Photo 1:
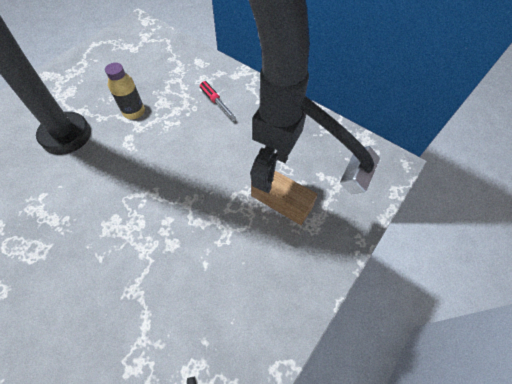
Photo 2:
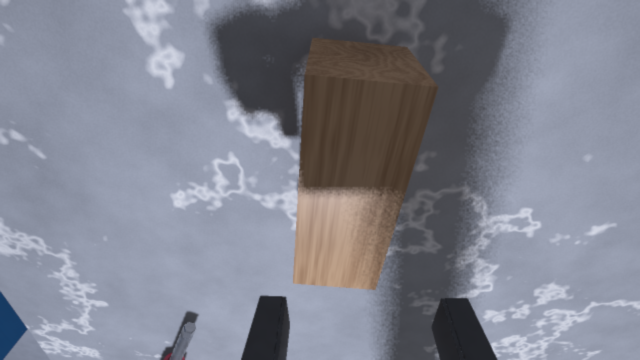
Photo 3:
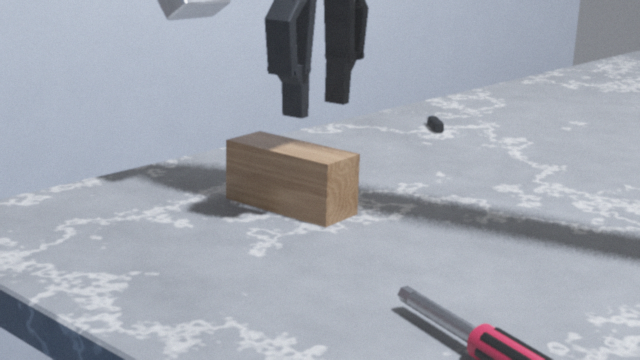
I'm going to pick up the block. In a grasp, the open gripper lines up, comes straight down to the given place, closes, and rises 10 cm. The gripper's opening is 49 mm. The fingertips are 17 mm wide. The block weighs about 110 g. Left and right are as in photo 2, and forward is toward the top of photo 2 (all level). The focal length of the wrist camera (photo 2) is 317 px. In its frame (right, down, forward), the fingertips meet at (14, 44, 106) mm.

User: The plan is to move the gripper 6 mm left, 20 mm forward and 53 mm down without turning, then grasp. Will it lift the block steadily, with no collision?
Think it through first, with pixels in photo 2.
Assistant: Open fingertips: (286, 171) and (399, 171)
Their height above the table: 25 mm
Way in: clear.
The fingers overlap it by 22 mm from their tips.
Width at the pads: 40 mm
Once gripped, the pads press on it about 5° from head-on.
Weight: about 110 g
Center of mass: (346, 172), 2 mm horizontally from the middle of where it's gripped
The pads can hold that.
Answer: Yes
